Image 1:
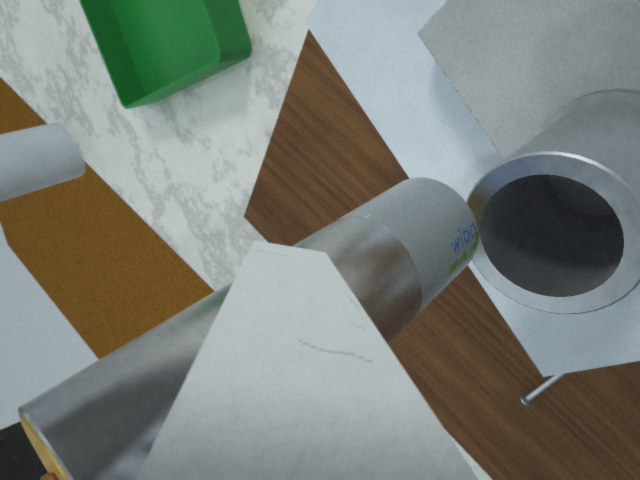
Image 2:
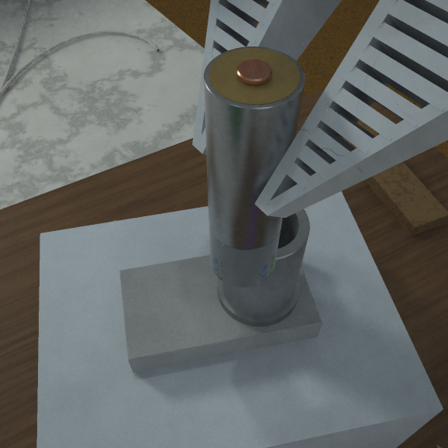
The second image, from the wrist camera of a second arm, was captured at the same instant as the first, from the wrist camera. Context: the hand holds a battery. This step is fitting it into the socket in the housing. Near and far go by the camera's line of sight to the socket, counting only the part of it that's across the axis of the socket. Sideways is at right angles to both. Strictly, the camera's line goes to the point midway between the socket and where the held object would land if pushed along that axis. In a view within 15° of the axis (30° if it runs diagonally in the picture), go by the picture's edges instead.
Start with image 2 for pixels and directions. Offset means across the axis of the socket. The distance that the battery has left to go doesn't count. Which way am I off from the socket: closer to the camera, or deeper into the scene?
Closer to the camera.
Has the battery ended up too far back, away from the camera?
No
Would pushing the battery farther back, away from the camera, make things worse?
No
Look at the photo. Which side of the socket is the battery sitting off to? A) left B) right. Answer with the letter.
A
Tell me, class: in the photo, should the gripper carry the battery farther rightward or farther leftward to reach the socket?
It should carry it farther rightward.
